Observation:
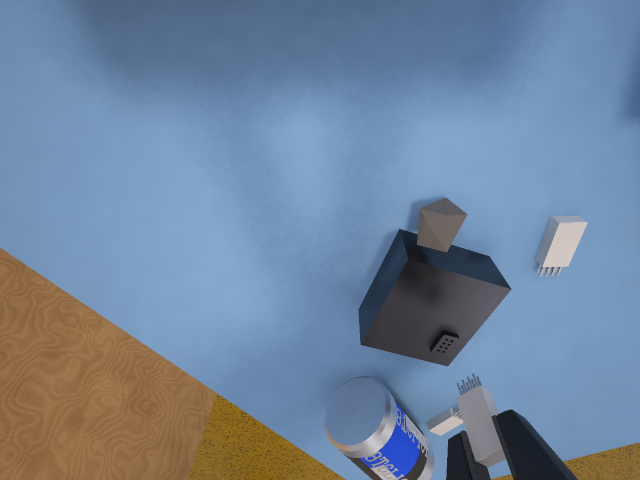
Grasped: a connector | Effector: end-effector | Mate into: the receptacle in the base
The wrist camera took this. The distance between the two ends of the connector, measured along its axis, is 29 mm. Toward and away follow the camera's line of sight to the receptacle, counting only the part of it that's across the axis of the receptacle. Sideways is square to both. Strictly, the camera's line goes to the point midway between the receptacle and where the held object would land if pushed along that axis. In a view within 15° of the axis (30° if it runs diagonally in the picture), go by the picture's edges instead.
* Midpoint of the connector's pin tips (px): (467, 380)
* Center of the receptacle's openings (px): (445, 346)
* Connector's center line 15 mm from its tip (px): (481, 417)
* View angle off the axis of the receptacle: 51°
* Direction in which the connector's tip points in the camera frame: [0.03, -0.55, 0.84]
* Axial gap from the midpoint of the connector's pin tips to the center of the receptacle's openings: 19 mm
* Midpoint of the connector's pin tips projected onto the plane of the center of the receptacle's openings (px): (453, 341)
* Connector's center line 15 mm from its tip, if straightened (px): (481, 417)
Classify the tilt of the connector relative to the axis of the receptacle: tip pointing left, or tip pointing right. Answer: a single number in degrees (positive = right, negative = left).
0
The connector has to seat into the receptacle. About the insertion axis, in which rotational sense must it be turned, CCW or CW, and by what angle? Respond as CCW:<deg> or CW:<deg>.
CCW:20
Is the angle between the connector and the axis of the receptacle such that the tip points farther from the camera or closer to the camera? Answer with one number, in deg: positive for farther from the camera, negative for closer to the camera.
0
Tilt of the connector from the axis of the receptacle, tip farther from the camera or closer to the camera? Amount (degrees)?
0°
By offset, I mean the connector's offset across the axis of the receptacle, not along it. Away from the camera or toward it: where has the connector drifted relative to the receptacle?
Toward it
